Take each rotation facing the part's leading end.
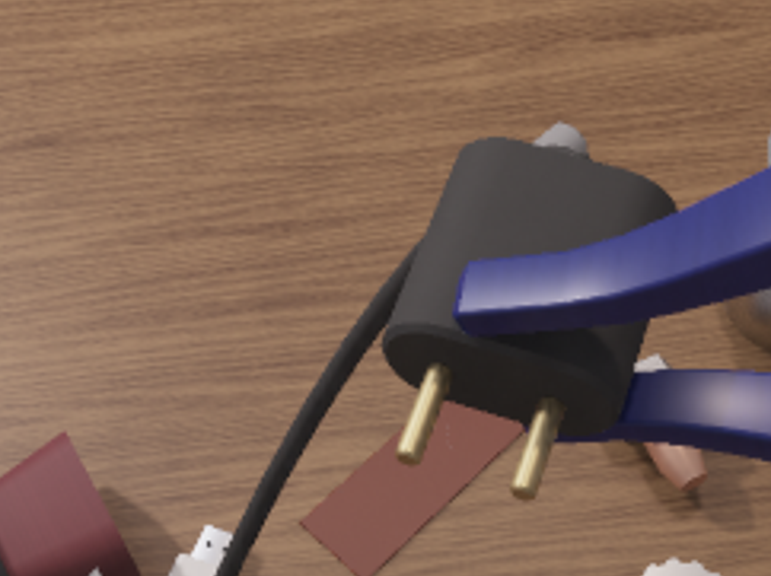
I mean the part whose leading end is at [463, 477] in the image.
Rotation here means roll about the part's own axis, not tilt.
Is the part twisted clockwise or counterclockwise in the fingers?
Clockwise

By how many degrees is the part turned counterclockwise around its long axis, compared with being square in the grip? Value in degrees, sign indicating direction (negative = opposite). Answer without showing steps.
-23.1
